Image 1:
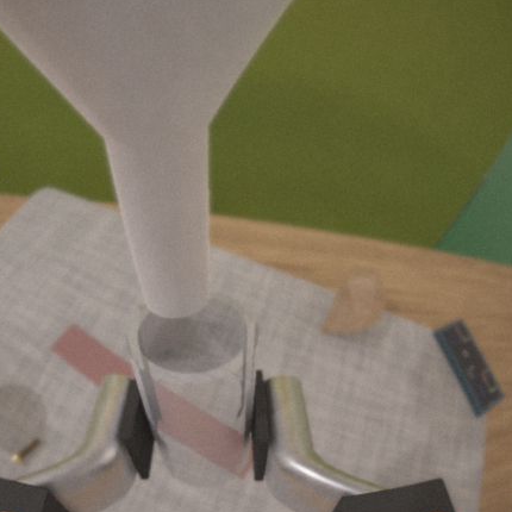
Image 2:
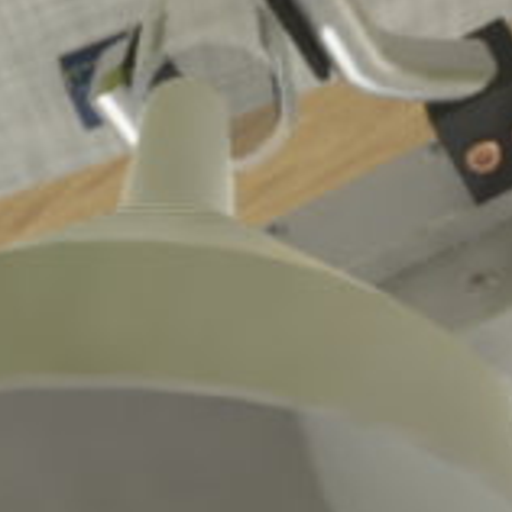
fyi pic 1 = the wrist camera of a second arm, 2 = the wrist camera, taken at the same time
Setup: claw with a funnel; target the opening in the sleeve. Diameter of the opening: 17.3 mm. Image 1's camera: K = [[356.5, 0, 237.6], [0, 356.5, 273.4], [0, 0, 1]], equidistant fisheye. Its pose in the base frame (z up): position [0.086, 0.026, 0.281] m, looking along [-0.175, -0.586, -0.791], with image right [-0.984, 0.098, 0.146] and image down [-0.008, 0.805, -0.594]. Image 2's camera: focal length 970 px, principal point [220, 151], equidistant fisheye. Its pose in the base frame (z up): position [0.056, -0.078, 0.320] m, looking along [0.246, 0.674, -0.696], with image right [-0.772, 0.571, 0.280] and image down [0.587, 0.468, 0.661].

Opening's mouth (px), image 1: [192, 330]
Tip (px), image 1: [177, 296]
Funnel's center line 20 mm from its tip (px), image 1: [160, 171]
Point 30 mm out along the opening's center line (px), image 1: [179, 132]
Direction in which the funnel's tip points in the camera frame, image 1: [0.02, 0.81, 0.58]
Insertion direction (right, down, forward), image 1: [-0.02, 0.83, 0.56]
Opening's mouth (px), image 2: [213, 105]
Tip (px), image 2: [185, 113]
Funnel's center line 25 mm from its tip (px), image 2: [174, 244]
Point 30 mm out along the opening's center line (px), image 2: [213, 249]
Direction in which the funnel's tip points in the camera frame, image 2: [0.01, -0.55, 0.83]
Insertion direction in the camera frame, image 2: [-0.01, -0.52, 0.86]
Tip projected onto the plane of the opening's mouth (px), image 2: [186, 96]
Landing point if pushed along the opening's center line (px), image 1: [180, 318]

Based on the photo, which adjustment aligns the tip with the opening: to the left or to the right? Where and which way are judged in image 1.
Right

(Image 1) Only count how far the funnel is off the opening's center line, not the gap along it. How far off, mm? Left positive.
1.7 mm

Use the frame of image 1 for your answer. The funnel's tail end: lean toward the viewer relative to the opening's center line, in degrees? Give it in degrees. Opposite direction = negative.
1.0

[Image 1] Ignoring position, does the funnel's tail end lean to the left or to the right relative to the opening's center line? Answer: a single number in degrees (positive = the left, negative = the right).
2.3

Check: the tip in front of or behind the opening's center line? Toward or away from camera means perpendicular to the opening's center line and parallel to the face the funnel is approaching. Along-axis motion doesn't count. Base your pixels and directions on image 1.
Behind

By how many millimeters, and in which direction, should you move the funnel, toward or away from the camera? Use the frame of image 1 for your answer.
3.2 mm toward the camera

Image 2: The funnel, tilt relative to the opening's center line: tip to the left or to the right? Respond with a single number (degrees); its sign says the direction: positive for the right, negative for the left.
1.0

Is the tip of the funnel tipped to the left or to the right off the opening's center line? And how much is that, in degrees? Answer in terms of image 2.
1.0° right

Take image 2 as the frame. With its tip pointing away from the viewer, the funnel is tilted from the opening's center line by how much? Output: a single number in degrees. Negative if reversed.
-2.3
